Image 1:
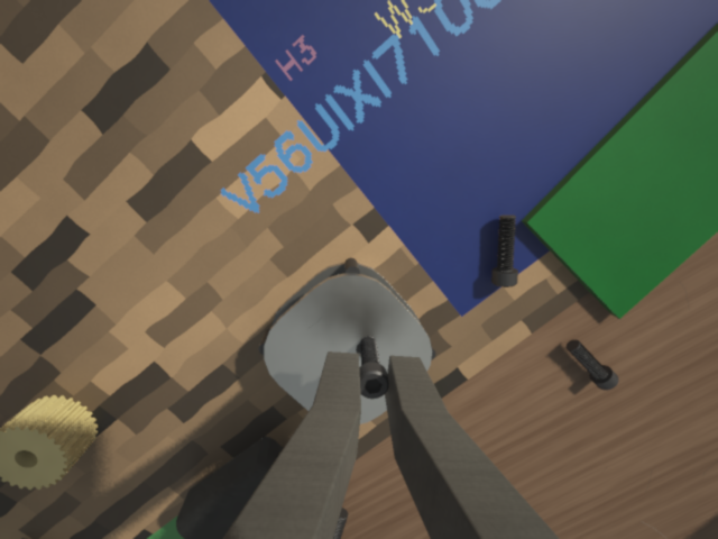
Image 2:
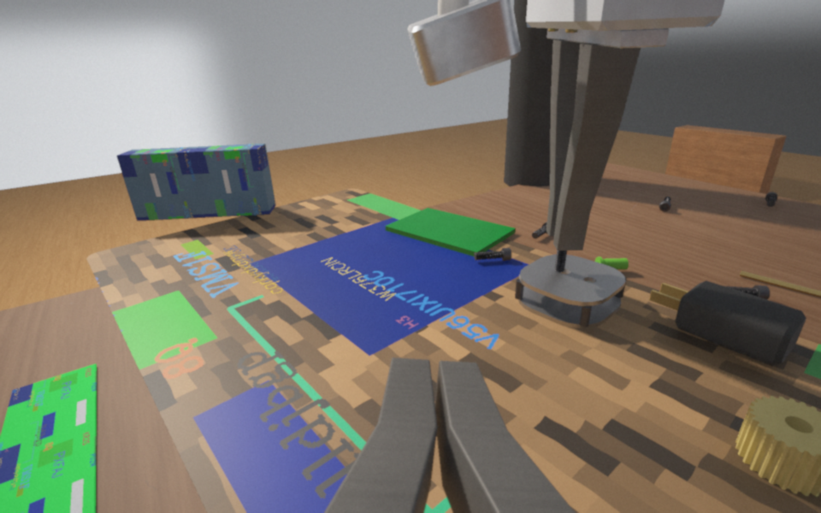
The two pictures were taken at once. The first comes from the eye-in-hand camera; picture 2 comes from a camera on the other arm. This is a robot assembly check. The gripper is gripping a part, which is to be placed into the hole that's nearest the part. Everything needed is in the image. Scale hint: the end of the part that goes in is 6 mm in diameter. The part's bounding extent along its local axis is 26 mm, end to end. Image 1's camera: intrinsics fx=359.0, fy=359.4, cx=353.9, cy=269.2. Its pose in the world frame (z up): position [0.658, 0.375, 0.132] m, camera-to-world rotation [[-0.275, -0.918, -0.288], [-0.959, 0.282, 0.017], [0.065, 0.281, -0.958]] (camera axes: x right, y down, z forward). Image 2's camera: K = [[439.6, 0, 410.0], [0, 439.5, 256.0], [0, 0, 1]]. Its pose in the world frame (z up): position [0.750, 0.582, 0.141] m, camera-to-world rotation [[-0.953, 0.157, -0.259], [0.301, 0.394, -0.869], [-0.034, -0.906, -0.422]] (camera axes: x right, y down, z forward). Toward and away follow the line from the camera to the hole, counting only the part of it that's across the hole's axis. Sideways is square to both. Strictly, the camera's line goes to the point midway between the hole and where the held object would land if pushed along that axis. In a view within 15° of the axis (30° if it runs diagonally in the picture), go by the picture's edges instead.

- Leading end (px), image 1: (368, 342)
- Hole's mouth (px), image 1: (365, 349)
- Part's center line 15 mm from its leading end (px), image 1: (370, 365)
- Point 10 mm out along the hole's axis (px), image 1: (368, 364)
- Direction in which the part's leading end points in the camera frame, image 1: [-0.02, -0.28, 0.96]
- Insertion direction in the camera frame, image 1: [-0.07, -0.28, 0.96]
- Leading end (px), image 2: (559, 270)
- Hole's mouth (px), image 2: (564, 271)
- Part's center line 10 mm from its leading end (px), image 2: (561, 255)
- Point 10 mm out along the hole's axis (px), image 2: (566, 256)
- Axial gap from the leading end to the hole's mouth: 0.3 mm
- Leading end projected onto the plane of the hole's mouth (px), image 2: (559, 270)
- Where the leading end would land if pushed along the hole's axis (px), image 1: (368, 342)
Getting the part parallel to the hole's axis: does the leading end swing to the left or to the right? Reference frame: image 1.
Left
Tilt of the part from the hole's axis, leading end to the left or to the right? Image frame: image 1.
Right
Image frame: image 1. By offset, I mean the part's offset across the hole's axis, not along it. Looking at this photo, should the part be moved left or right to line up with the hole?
It should be moved left.
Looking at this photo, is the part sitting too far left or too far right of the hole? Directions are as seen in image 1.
It's sitting too far right.
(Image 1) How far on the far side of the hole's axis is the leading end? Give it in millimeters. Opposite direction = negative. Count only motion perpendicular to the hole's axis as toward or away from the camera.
-2.4
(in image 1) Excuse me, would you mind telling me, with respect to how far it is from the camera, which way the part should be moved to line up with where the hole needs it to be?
Farther from the camera
